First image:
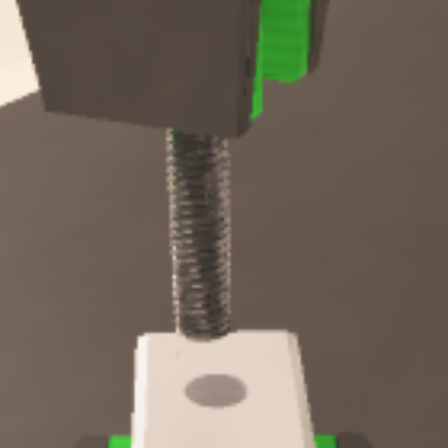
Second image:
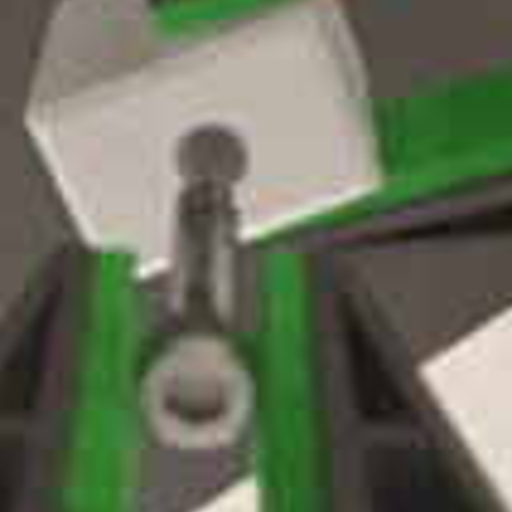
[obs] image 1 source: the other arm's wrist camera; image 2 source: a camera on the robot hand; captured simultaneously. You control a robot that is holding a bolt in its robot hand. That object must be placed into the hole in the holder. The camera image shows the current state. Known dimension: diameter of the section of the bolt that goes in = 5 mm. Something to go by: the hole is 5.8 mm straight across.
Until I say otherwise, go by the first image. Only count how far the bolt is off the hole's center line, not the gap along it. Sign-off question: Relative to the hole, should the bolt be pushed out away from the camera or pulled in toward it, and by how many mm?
In toward the camera, 0.6 mm

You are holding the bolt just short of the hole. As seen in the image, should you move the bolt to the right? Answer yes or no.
Yes

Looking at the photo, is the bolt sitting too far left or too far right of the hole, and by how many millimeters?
Too far left, 1.1 mm
